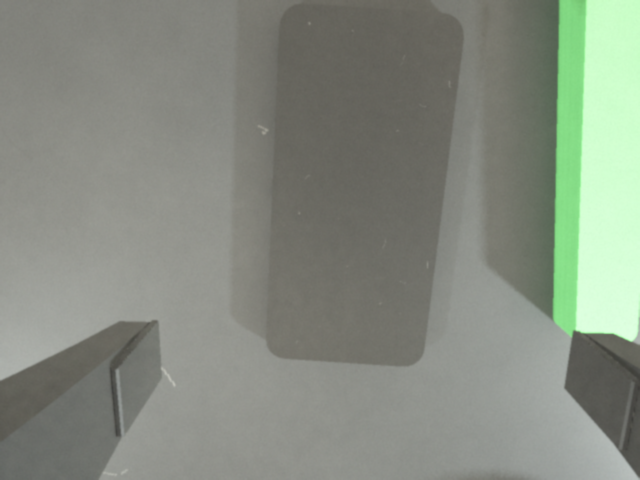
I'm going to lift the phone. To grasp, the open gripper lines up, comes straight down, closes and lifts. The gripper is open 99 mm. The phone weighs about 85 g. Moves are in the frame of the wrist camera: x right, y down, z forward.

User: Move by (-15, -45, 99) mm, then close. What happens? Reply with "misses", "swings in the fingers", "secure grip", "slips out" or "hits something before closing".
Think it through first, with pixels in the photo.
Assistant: Open fingertips: (200, 198) and (421, 203)
Their height above the table: 3 mm
Way in: a finger hits the phone at (425, 221).
Answer: hits something before closing

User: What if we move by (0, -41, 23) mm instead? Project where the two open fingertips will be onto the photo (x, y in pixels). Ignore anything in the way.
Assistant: (186, 189) and (527, 196)

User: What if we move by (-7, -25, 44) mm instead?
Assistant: (183, 245) and (479, 251)

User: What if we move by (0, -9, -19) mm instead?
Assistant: (131, 323) and (614, 335)

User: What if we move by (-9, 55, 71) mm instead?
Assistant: (197, 448) and (452, 455)

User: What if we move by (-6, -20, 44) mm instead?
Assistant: (186, 259) and (483, 266)

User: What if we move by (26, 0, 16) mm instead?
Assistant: (273, 336) and (631, 344)

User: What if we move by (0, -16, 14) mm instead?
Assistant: (177, 279) and (541, 287)
